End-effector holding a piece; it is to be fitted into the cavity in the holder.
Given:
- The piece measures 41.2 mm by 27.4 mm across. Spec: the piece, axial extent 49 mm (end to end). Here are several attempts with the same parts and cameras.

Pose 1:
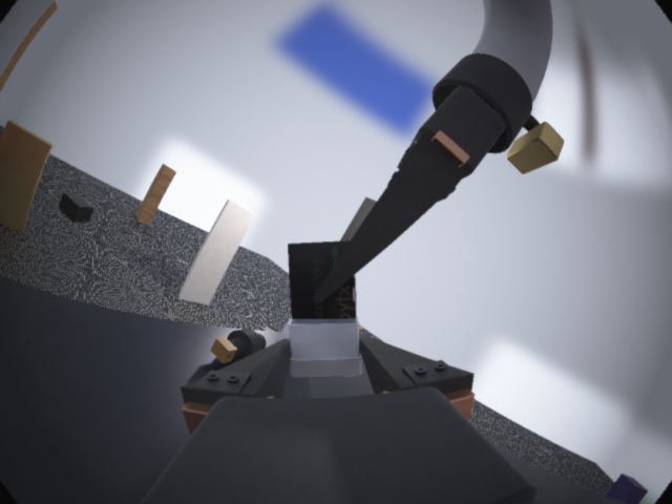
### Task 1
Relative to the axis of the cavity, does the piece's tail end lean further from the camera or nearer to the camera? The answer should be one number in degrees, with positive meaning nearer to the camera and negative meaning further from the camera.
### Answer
-3
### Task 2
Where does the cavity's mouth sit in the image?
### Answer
[324, 317]
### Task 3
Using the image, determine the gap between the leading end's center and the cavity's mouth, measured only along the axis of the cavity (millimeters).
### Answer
3 mm

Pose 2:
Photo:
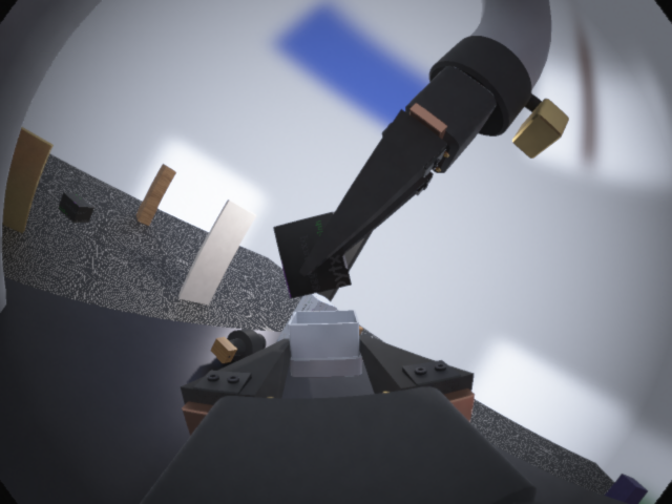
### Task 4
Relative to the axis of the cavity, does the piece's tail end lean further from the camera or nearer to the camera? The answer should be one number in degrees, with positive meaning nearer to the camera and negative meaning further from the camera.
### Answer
-1
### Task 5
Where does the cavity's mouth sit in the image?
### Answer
[324, 317]
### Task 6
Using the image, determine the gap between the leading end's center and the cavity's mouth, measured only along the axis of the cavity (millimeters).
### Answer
19 mm

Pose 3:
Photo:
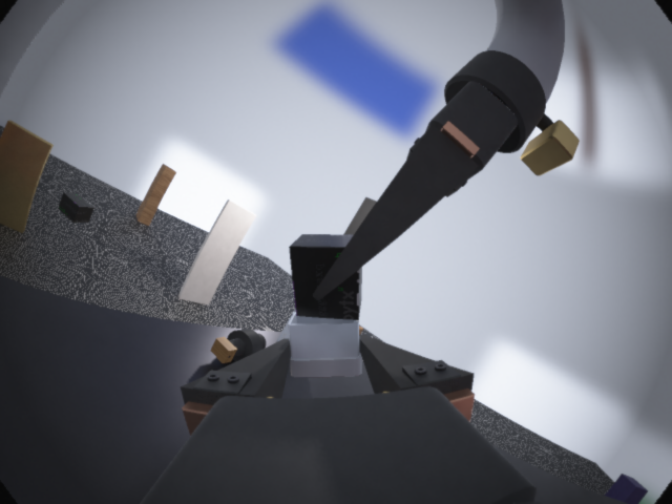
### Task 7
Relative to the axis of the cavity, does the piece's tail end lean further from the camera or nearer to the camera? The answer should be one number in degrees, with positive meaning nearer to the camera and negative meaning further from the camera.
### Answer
16
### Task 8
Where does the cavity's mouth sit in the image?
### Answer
[324, 317]
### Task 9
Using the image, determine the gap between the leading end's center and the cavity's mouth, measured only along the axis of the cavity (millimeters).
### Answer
6 mm

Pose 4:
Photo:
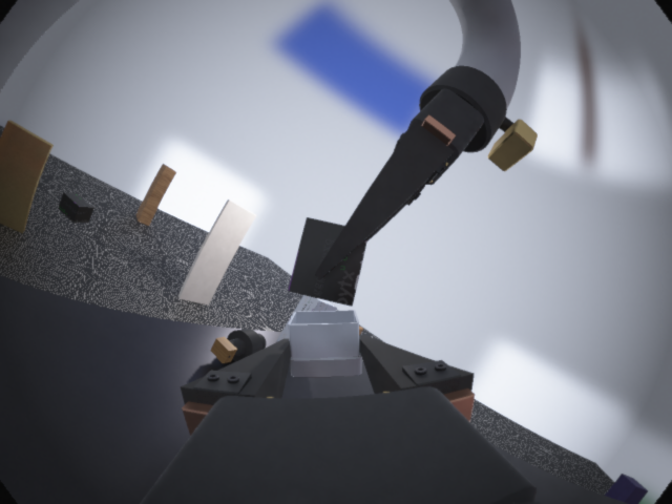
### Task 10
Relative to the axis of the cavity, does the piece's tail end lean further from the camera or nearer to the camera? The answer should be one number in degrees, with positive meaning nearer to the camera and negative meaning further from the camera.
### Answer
-8
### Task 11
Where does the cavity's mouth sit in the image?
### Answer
[324, 317]
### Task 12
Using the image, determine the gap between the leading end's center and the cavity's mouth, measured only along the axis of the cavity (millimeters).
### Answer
14 mm
